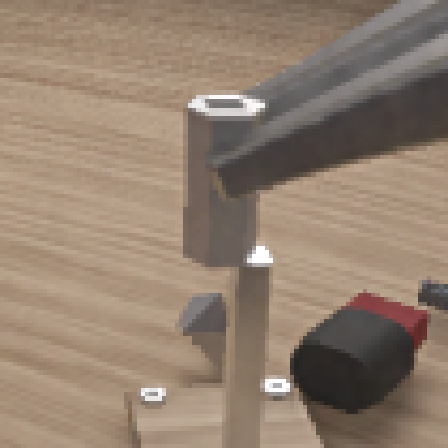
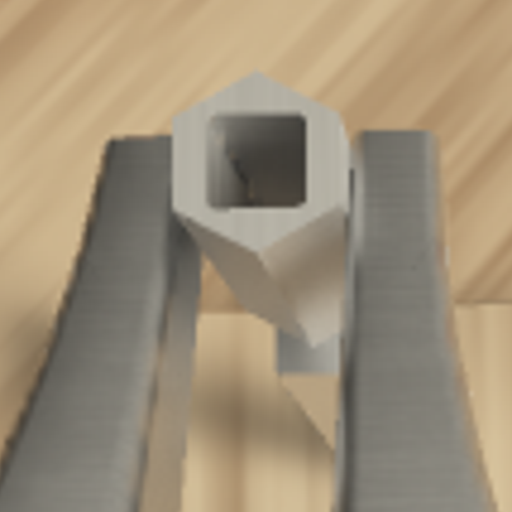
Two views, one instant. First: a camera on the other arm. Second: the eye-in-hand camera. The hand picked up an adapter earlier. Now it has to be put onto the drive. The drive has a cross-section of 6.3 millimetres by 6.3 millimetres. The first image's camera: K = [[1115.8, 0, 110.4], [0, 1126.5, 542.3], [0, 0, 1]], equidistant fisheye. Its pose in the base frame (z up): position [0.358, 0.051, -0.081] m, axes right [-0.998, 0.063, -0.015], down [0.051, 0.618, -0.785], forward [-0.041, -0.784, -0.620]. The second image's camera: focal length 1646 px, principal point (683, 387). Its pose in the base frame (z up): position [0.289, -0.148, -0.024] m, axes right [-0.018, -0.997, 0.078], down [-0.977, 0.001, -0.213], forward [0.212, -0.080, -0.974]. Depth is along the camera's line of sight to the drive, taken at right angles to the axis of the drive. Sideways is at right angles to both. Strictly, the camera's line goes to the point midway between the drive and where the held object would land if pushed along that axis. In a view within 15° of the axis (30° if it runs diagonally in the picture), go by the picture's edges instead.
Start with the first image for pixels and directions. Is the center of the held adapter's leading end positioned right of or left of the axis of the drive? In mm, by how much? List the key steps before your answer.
Leading end at (219, 255), drive at (250, 255)
Gap along the axis ≈ 0.2 mm
Pushed straight on, it lands at (219, 256)
Its miss has a component of 31.0 px left
Scale that way ≈ 5.68 px/mm
Offset = 31.0 / 5.68 = 5.5 mm
Final answer: left, 5.5 mm

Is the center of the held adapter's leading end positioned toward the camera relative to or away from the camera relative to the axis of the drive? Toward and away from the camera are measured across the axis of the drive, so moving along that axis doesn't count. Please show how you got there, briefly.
The first image: leading end at (219, 255), drive at (250, 255)
The second image: leading end at (313, 272), drive at (313, 337)
Let g be the gap along the axis, d the offset away from the first image's camera, and s the offset to the right in the first image
s ≈ -5.5 mm
In the first image it looks -0.3 mm out along the axis: 0.92 g + 0.4 d + 0.01 s = -0.3
In the second image it looks 2.7 mm across the axis (right is positive): 0.76 d - 0.65 s = 2.7
Solving: g = 0.2 mm, d = -1.2 mm
Final answer: toward
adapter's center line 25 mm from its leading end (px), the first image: (225, 119)
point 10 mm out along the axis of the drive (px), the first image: (253, 202)
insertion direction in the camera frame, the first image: [0.01, 0.78, 0.62]
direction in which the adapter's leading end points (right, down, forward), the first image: [0.01, 0.78, 0.62]
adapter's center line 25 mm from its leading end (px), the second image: (262, 173)
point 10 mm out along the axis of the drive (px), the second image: (295, 305)
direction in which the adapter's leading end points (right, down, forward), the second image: [-0.08, 0.21, 0.98]
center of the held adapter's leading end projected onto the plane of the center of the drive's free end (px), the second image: (314, 273)
